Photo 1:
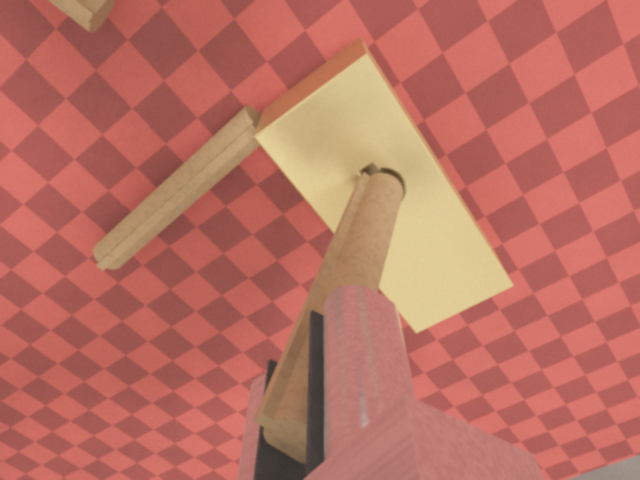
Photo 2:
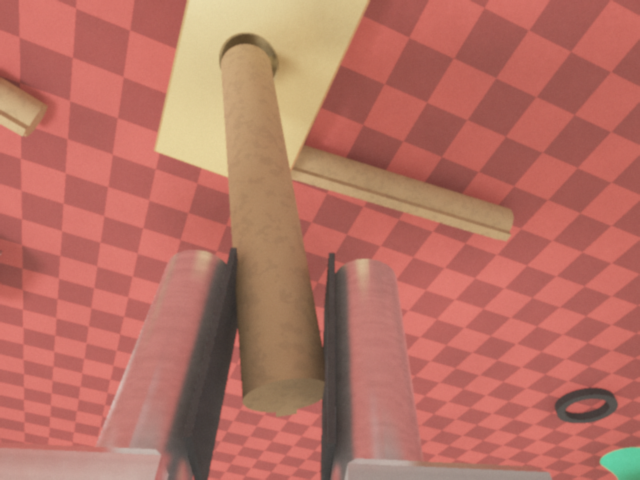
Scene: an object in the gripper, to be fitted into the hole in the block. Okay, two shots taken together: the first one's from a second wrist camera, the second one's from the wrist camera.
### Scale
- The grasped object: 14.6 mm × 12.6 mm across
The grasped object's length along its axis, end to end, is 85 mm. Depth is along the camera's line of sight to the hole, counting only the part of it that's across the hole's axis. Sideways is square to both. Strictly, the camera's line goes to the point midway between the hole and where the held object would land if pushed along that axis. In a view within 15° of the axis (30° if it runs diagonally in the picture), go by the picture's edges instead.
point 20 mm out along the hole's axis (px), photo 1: (389, 222)
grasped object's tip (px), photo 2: (246, 67)
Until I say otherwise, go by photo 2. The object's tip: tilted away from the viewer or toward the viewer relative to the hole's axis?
toward
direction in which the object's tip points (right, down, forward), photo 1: [0.27, -0.57, 0.78]
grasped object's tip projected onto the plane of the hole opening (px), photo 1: (381, 188)
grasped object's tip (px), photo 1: (382, 191)
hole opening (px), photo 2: (249, 63)
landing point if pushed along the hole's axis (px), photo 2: (247, 64)
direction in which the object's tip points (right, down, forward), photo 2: [-0.16, -0.78, 0.61]
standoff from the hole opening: 1.9 mm
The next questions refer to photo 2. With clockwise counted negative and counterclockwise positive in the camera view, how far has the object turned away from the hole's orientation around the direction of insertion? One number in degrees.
+20°
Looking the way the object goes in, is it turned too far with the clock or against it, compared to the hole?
Against it
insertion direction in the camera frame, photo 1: [0.01, -0.53, 0.85]
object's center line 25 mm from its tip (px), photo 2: (254, 130)
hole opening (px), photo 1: (381, 190)
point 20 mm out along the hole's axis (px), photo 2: (236, 97)
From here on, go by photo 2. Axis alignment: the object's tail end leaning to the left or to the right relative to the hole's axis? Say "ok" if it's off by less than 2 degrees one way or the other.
right
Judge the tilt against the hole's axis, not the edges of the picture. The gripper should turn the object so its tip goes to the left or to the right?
So the tip goes to the right.
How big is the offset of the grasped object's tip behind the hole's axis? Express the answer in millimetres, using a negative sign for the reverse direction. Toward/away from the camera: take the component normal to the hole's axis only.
+0.4
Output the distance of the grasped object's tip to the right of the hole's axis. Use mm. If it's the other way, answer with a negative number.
-0.3
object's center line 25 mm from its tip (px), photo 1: (367, 237)
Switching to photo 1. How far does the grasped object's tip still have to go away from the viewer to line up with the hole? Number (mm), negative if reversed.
+0.5
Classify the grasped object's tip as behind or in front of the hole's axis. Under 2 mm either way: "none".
none
